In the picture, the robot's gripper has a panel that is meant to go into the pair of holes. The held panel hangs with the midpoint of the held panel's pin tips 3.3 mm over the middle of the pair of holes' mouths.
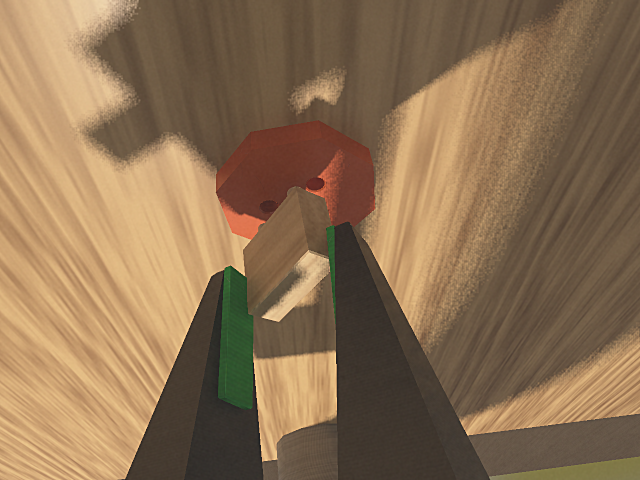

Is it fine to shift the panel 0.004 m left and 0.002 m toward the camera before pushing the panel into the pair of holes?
No. That move goes the wrong way. Swing the panel's back end 3° left and 4° away from the camera, pivoting on its leading end. Turn it 24° clockwise, as seen from its back end. Move the panel 0.004 m right and 0.002 m toward the camera. Then guide it straight in.
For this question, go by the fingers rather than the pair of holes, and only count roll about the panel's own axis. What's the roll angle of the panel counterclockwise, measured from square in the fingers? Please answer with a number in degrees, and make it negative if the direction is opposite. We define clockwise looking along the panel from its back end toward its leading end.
25
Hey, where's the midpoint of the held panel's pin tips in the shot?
[280, 209]
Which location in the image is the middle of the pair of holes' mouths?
[292, 196]
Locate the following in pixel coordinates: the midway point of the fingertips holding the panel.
[287, 256]
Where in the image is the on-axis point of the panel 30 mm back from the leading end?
[292, 289]
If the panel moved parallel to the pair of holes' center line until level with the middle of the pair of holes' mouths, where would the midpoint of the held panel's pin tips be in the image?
[279, 201]
